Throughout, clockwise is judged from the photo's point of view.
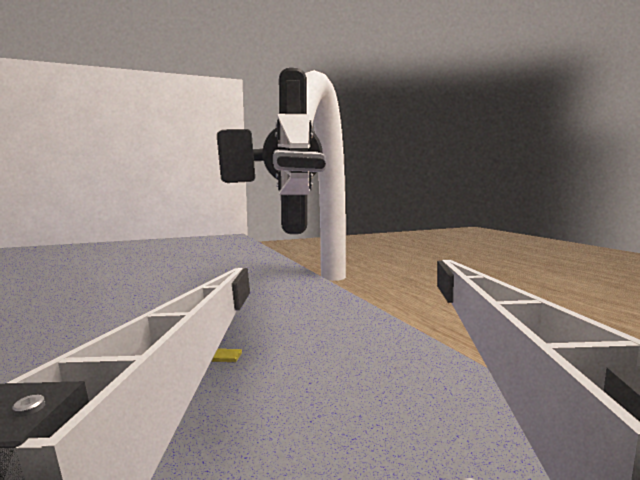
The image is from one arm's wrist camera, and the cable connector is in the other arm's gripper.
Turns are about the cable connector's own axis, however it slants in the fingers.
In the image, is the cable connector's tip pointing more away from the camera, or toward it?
toward
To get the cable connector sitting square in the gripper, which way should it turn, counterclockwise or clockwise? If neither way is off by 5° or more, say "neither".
neither
